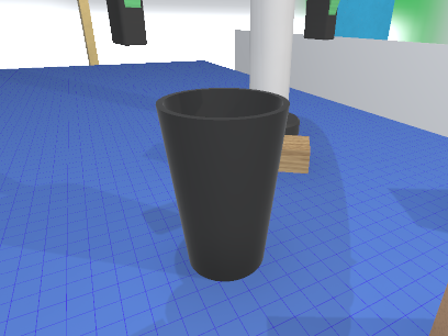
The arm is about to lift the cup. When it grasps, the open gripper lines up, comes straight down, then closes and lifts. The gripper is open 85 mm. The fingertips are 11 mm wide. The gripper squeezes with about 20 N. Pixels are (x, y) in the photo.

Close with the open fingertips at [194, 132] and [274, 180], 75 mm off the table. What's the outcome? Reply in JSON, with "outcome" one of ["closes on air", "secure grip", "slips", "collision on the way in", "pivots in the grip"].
{"outcome": "secure grip"}
